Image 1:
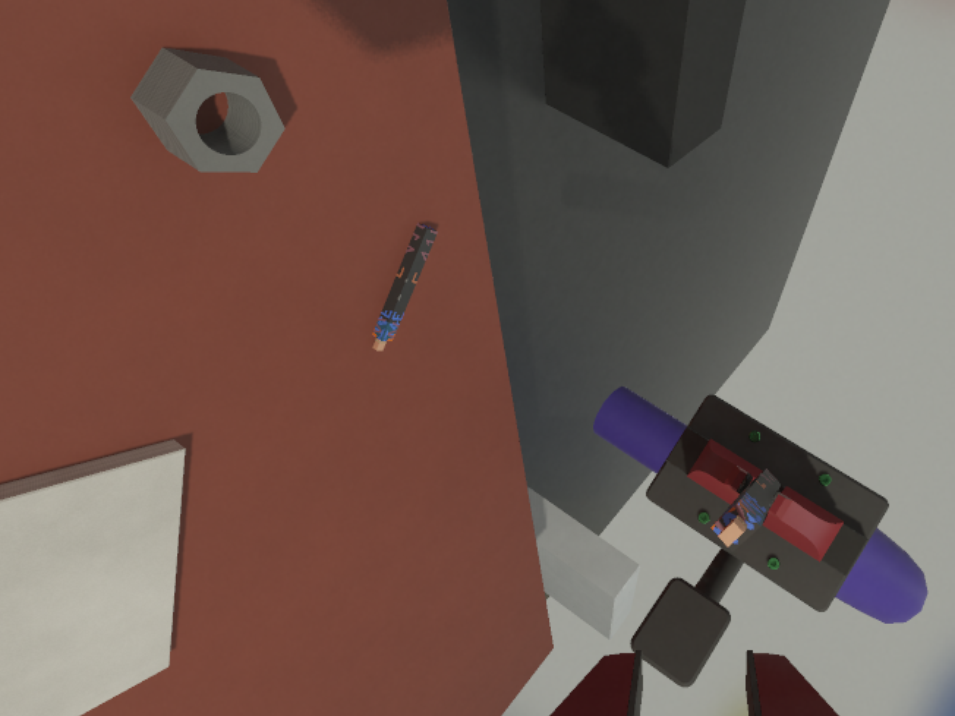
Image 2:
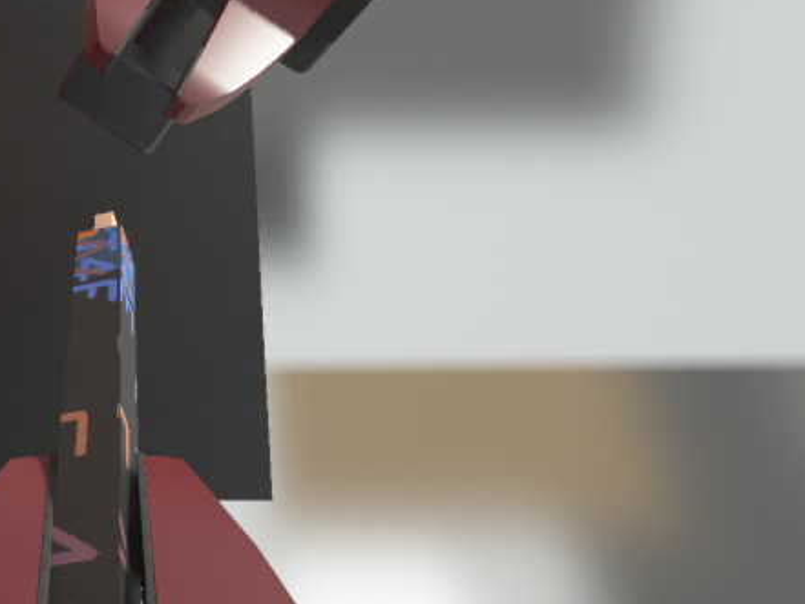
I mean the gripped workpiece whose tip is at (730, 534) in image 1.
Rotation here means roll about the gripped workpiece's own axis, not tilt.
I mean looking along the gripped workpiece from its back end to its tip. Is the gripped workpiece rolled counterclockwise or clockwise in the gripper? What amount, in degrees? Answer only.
counterclockwise, 15.6°
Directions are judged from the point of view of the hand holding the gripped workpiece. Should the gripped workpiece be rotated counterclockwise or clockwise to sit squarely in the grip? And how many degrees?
clockwise, 15.6°
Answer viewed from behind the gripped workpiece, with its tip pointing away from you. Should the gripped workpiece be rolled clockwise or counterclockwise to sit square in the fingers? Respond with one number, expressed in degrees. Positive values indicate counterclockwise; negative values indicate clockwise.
-15.6
